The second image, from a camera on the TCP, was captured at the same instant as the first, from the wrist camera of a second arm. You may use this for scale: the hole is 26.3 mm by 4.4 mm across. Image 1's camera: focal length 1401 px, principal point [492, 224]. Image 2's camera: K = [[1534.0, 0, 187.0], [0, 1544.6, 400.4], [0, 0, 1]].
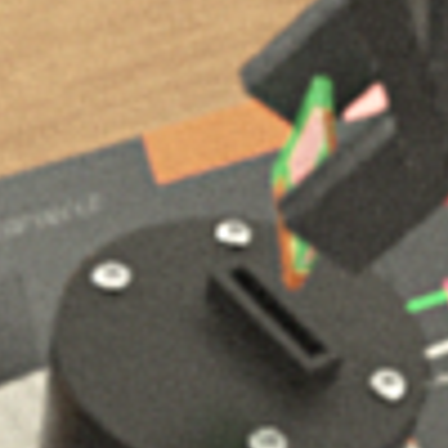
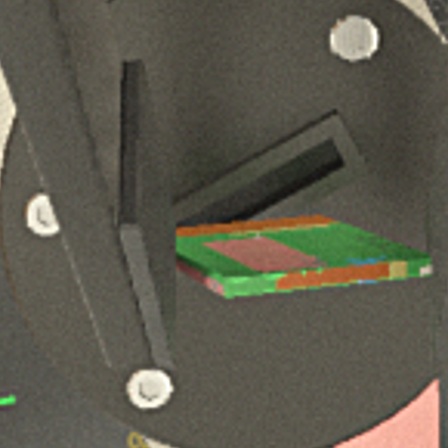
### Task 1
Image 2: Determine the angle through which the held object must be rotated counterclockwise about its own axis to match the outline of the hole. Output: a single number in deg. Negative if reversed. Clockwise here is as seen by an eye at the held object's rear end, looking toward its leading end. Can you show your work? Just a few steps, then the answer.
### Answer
Across its leading end, its midline runs from [230, 222] to [231, 239]
Matched to the hole, that would run from [227, 224] to [234, 238]
So it's rolled about 27° clockwise
=> 27
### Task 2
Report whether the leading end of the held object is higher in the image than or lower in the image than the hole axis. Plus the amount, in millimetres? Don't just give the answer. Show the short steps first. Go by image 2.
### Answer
Leading end at [230, 231], hole at [253, 198]
Gap along the axis ≈ 18.0 mm
Pushed straight in, it lands at [236, 209]
Its miss has a component of 10.9 px down in the image
Scale that way ≈ 7.37 px/mm
Offset = 10.9 / 7.37 = 1.5 mm
=> lower, 1.5 mm
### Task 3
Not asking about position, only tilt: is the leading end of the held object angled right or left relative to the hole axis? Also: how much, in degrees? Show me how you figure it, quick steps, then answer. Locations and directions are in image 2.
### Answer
Leading end at [230, 231]
30 mm back along its center line: [324, 273]
If it were straight, that would be at [219, 278]
The difference has a component of 104.7 px right
At about 9.38 px/mm, that's 104.7 / 9.38 = 11.2 mm
Its rear end leans asin(11.2 / 30) = 22° that way, so its leading end points left
=> left, 22°
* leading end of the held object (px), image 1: [284, 230]
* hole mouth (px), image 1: [276, 310]
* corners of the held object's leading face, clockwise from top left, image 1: [272, 172], [283, 173], [297, 290], [286, 290]
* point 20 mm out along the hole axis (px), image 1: [296, 230]
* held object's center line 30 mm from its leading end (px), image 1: [327, 146]
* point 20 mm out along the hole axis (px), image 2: [249, 222]
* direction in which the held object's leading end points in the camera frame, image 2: [-0.31, -0.25, 0.92]
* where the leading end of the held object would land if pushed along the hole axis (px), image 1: [267, 302]
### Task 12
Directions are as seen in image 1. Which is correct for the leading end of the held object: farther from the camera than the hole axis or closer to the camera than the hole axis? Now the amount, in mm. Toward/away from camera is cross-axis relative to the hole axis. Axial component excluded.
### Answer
farther, 1.7 mm
